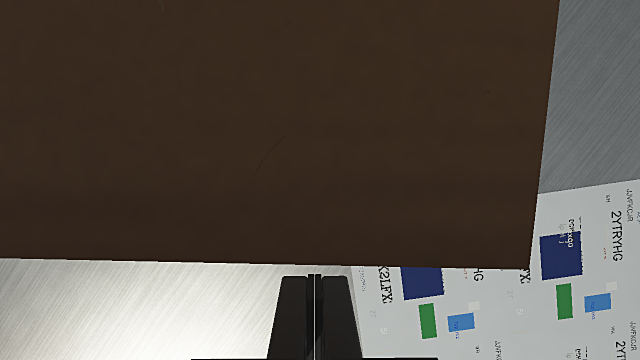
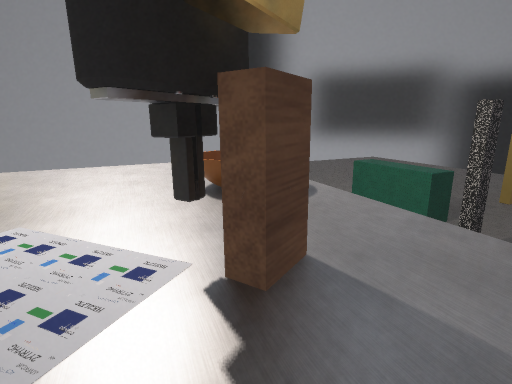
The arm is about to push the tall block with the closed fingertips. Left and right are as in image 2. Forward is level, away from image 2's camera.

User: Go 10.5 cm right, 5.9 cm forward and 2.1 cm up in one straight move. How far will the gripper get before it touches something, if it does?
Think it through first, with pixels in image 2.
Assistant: Path of the gripper's tip: (190, 198) to (315, 159)
Height above the table: 4.6 cm to 6.7 cm
After 6.0 cm, the body of the gripper hits the tall block at (261, 81).
Answer: About 6.0 cm
